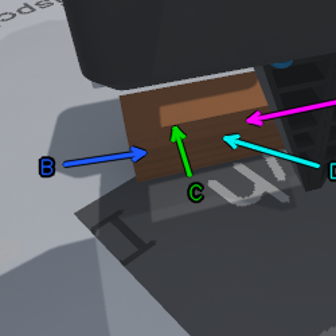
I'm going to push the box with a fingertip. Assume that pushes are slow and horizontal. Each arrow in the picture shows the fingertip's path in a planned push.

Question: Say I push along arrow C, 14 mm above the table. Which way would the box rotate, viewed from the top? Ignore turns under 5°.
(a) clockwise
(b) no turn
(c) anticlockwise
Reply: a
